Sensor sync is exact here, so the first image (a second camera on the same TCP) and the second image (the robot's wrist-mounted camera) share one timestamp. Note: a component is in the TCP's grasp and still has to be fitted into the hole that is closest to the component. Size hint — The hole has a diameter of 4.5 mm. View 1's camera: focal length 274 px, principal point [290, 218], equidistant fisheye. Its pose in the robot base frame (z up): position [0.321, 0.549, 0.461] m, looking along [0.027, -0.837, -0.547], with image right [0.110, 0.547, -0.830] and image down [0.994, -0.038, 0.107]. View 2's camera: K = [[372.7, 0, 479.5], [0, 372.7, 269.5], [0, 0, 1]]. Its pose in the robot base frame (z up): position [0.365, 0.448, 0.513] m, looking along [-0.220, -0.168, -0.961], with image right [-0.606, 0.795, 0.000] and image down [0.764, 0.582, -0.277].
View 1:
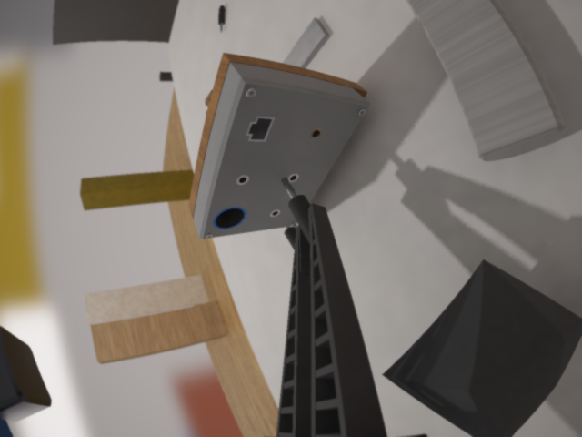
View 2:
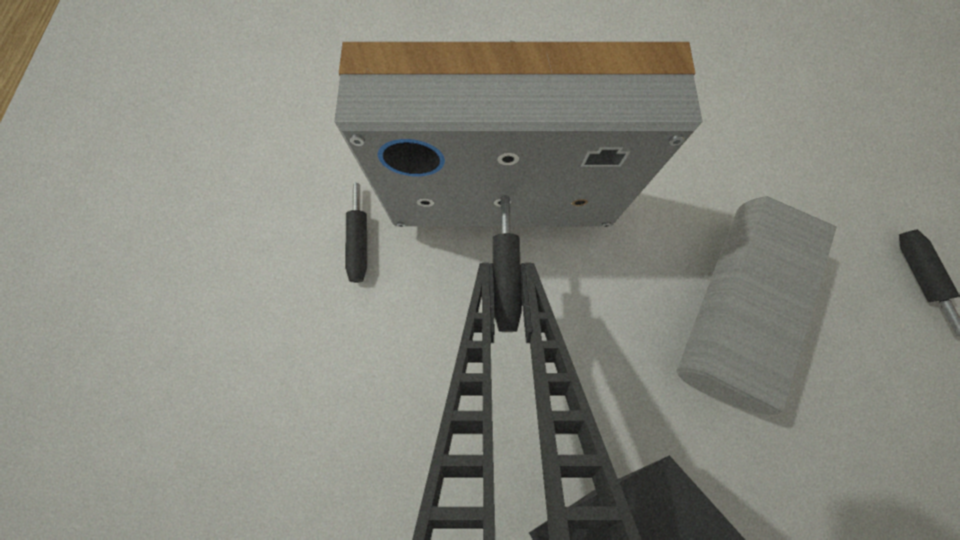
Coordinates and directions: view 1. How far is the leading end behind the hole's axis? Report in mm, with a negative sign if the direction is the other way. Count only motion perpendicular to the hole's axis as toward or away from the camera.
-6
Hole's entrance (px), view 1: [293, 178]
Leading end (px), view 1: [283, 178]
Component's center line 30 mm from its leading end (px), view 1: [306, 218]
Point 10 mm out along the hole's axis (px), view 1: [300, 189]
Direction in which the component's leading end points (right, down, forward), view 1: [-0.42, -0.77, 0.49]
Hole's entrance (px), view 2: [502, 202]
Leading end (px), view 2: [505, 196]
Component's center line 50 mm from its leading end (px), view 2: [507, 318]
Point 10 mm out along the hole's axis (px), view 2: [502, 224]
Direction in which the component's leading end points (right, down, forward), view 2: [0.00, -0.96, 0.28]
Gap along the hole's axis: 1 mm
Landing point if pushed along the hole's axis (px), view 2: [505, 194]
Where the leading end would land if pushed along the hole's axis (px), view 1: [283, 177]
